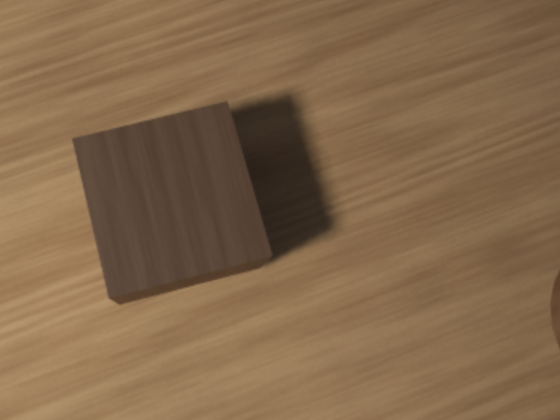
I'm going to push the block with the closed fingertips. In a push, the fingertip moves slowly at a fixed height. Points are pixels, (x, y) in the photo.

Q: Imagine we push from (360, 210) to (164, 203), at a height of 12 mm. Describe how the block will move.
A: It slides along with almost no turn.
